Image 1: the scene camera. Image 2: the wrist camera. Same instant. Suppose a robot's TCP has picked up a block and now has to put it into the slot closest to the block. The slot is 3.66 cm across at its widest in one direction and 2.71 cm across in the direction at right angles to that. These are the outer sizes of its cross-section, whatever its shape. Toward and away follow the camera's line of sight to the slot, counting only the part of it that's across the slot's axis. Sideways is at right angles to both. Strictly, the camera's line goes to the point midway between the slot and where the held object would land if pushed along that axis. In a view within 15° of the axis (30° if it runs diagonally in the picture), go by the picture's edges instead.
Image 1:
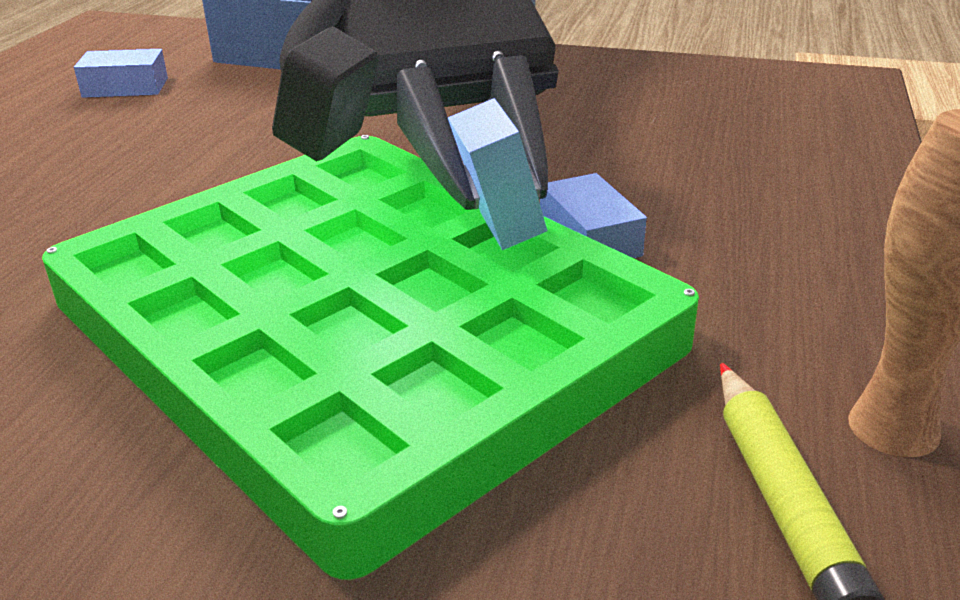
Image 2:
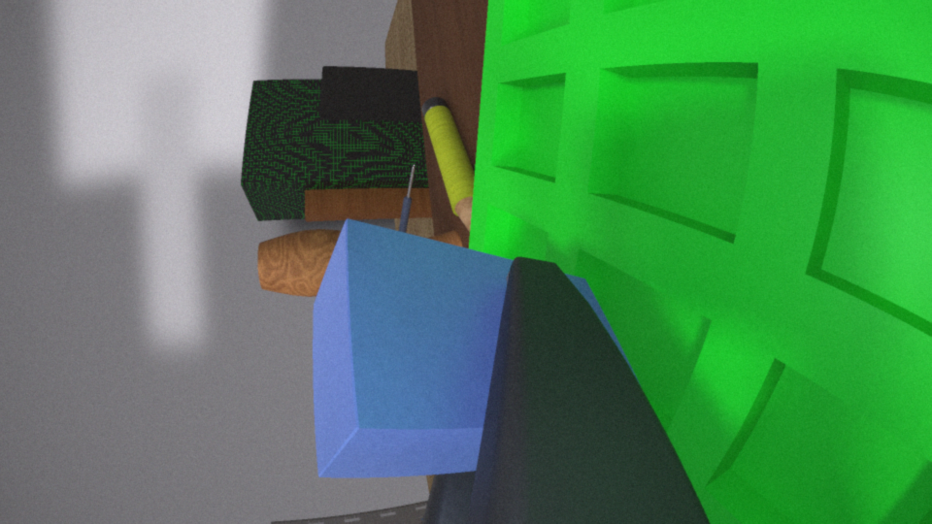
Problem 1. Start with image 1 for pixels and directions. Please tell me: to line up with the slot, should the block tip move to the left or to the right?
left
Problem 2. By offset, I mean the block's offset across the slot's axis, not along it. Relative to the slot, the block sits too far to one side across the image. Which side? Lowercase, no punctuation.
right
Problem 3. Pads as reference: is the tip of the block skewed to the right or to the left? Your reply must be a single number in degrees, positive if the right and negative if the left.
16.5
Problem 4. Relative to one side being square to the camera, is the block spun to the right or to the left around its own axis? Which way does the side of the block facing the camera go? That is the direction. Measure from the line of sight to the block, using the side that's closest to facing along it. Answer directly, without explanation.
right
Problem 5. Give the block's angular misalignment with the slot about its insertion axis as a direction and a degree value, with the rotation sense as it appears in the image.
clockwise 26.4 deg
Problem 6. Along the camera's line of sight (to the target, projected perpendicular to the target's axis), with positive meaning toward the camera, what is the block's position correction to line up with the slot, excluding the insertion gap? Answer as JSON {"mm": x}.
{"mm": 2.9}
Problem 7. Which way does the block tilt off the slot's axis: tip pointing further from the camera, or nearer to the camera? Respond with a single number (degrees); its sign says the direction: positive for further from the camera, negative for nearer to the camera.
9.2
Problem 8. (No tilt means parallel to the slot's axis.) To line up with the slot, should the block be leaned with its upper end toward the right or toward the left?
Its upper end should be leaned toward the right.
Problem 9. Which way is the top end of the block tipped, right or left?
It's tipped left.
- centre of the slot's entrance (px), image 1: [504, 243]
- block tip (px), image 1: [513, 221]
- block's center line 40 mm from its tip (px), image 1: [487, 141]
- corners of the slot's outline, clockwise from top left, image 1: [450, 238], [497, 216], [560, 247], [512, 272]
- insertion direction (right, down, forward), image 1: [0.02, 0.83, 0.55]
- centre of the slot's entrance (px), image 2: [619, 341]
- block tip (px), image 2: [582, 367]
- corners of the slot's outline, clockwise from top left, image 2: [578, 248], [711, 320], [659, 446], [558, 352]
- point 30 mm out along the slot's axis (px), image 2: [483, 369]
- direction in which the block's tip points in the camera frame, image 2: [0.84, 0.20, 0.50]
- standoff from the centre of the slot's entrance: 8.3 mm
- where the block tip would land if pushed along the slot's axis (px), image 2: [613, 359]
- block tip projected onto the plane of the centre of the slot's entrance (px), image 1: [513, 239]
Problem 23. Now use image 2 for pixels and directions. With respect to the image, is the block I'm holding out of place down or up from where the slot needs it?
down
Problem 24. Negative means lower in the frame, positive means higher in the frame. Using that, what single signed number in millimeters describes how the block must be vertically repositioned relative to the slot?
+3.2 mm
